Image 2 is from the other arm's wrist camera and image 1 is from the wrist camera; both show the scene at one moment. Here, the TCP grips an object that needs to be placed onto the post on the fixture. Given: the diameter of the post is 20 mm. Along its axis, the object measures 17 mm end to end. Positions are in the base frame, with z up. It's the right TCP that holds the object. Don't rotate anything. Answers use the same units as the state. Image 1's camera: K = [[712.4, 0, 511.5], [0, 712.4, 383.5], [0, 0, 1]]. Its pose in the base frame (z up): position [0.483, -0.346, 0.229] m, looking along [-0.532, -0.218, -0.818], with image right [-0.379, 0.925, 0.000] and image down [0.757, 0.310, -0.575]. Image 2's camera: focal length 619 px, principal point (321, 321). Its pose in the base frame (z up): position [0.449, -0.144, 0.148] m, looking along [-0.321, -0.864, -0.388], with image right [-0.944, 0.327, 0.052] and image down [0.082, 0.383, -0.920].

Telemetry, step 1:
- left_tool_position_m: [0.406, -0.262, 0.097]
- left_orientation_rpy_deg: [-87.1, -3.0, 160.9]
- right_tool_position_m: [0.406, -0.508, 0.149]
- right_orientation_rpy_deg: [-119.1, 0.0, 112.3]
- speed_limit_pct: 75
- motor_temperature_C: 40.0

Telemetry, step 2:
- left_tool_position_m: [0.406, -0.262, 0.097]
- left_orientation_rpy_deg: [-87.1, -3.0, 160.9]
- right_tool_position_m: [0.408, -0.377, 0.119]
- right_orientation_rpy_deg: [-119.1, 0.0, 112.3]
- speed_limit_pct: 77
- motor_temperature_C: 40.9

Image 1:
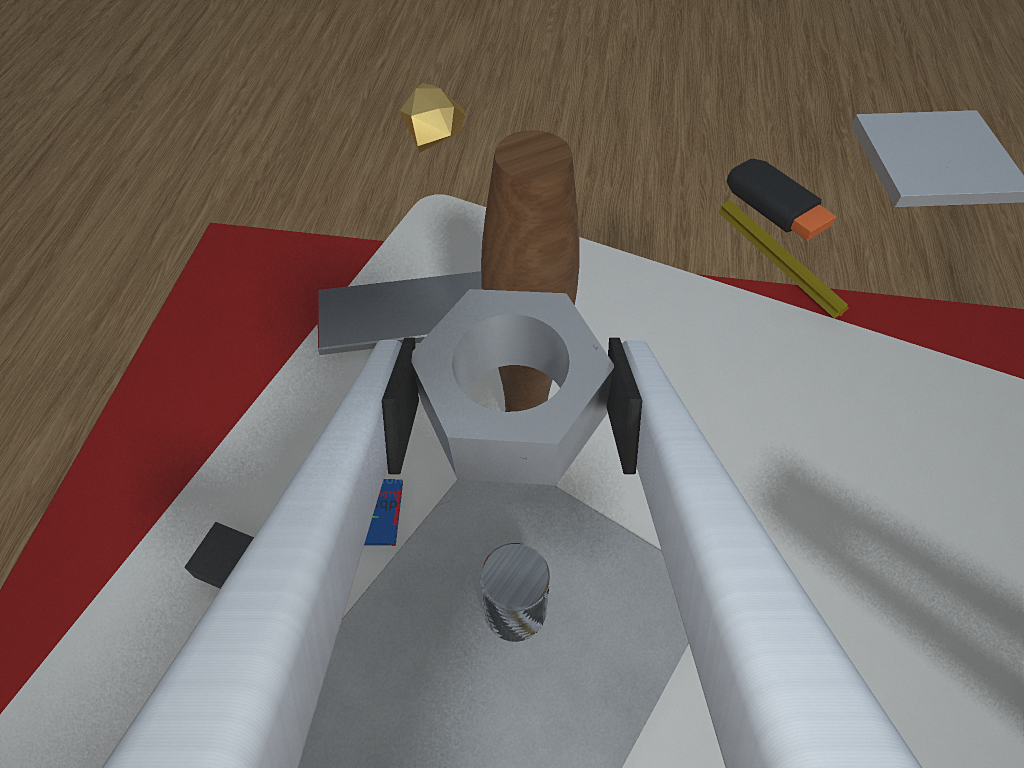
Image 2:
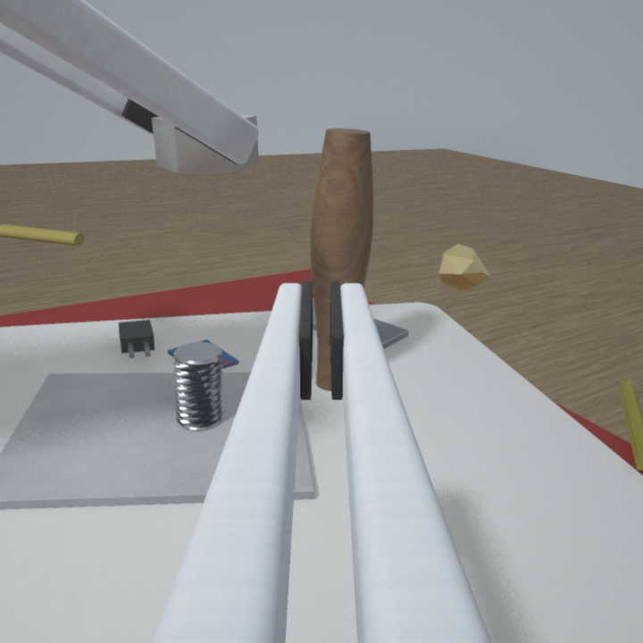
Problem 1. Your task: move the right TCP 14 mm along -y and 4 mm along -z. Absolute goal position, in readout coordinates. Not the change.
[0.408, -0.391, 0.115]
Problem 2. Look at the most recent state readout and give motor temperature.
40.9 C
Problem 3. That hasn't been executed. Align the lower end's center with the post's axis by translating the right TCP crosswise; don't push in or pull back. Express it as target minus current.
[0.006, 0.003, 0.000]
